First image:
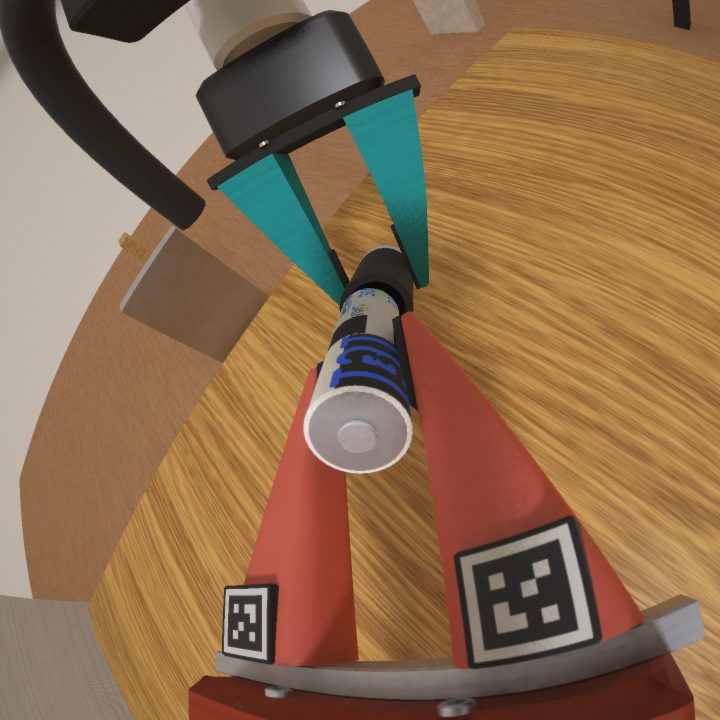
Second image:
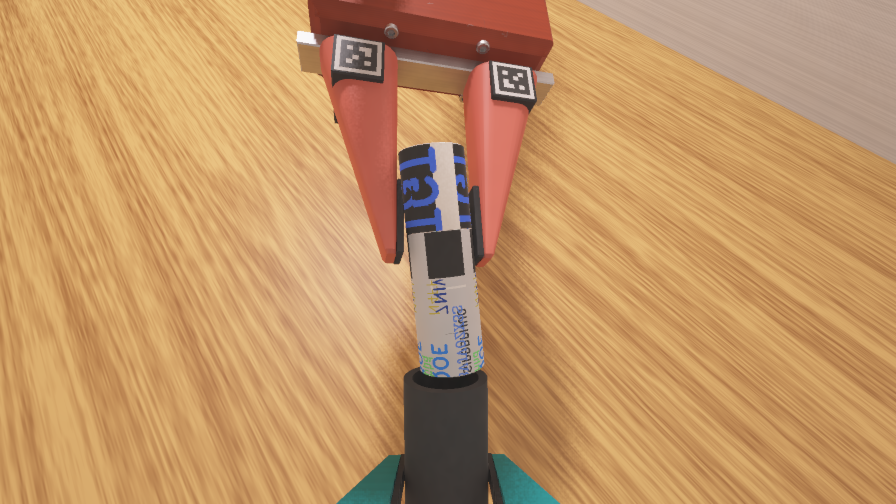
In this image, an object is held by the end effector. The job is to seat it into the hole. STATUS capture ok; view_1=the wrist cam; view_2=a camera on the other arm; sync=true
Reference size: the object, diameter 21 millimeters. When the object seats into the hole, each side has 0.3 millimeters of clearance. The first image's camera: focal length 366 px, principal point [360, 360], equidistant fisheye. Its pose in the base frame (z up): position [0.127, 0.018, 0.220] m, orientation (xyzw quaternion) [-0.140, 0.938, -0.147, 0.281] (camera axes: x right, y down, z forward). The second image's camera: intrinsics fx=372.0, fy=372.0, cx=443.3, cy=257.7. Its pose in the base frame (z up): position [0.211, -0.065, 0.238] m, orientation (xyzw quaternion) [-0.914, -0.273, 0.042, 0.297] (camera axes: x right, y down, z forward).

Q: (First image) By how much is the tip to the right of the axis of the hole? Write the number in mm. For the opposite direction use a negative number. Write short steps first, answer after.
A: Tip at [370, 316], hole at [376, 309]
Gap along the axis ≈ 3.3 mm
Pushed straight in, it lands at [371, 312]
Its miss has a component of 4.2 px to the left
Scale that way ≈ 2.71 px/mm
Offset = 4.2 / 2.71 = 1.5 mm
So: -1.5
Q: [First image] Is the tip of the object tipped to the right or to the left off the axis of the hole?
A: Left
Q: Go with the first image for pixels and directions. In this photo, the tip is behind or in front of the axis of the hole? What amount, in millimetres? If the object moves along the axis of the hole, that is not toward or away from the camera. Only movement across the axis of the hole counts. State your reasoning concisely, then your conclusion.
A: The first image: tip at [370, 316], hole at [376, 309]
The second image: tip at [452, 366], hole at [445, 376]
Let g be the gap along the axis, d the offset away from the first image's camera, and s the offset to the right in the first image
s ≈ -1.6 mm
In the first image it looks 2.8 mm out along the axis: 0.36 g + 0.93 d + 0.01 s = 2.8
In the second image it looks 3.2 mm out along the axis: 0.94 g + 0.26 d + 0.2 s = 3.2
Solving: g = 3.3 mm, d = 1.8 mm
So: 1.8 mm behind
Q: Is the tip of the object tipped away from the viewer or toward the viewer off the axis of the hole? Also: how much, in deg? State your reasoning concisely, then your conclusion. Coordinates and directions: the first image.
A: Tip at [370, 316]
50 mm back along its center line: [363, 383]
If it were straight, that would be at [347, 392]
The difference has a component of 11.9 px toward the viewer
At about 3.47 px/mm, that's 11.9 / 3.47 = 3.4 mm
Its rear end leans asin(3.4 / 50) = 4° that way, so its tip points away from the viewer
So: 4° away
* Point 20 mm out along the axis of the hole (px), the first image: [370, 331]
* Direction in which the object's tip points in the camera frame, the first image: [0.06, -0.43, 0.90]
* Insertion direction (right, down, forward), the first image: [0.13, -0.47, 0.87]
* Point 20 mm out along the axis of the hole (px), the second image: [444, 315]
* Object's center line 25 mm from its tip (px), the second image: [444, 290]
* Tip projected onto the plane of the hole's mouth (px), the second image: [452, 376]
